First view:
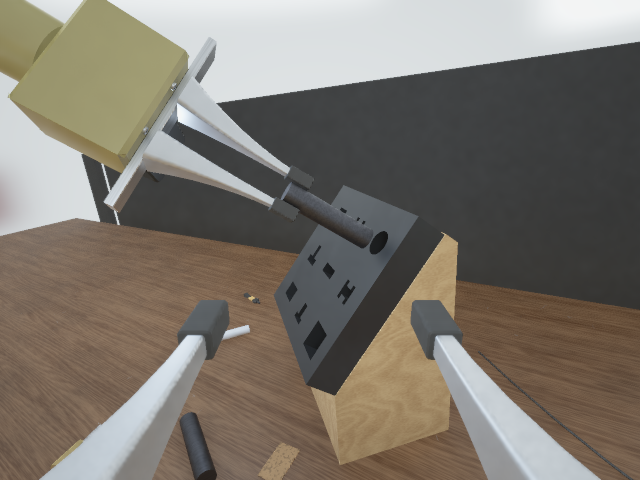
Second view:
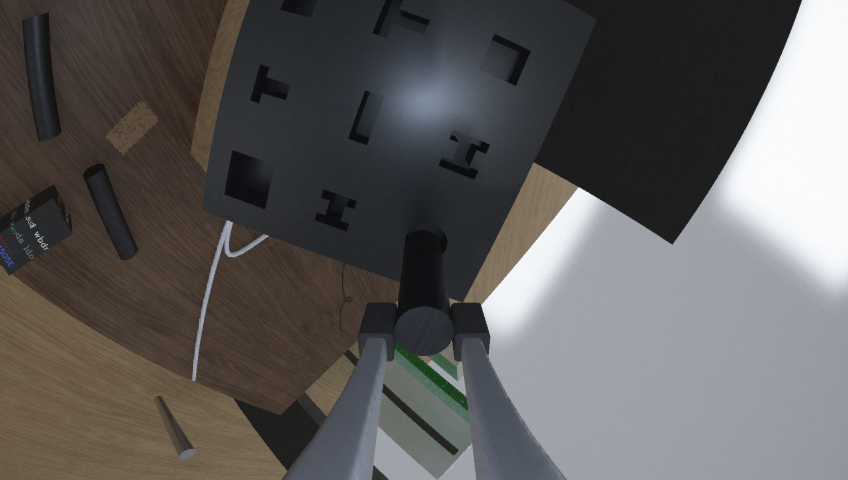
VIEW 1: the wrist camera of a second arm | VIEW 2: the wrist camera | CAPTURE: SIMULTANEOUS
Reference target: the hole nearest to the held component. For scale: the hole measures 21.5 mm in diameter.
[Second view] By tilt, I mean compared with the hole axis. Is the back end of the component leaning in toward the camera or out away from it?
toward
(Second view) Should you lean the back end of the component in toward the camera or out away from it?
away
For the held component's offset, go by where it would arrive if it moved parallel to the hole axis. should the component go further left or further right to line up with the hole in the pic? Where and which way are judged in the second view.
further right
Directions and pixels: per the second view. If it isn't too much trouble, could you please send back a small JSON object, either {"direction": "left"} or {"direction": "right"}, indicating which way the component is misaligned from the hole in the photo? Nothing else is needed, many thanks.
{"direction": "left"}
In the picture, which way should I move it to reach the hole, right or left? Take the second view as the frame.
right
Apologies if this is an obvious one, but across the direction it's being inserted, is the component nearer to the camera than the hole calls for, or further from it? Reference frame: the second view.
nearer
